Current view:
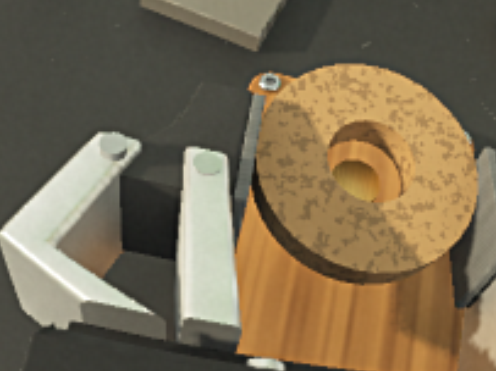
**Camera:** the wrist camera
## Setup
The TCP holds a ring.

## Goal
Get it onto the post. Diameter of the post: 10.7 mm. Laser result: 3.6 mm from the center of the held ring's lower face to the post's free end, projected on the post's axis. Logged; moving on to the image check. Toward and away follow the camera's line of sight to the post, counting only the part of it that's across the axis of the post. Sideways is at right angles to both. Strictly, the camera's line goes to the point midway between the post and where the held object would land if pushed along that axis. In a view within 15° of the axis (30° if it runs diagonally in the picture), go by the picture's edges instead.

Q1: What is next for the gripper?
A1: It's lined up and straight, so guide it straight on.
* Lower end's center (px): [359, 178]
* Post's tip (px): [355, 181]
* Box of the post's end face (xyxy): [330, 159, 380, 205]
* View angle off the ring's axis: 30.5°
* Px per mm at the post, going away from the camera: 4.1
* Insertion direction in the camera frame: [-0.28, 0.45, 0.85]
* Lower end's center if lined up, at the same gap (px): [360, 173]
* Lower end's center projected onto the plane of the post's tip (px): [355, 186]
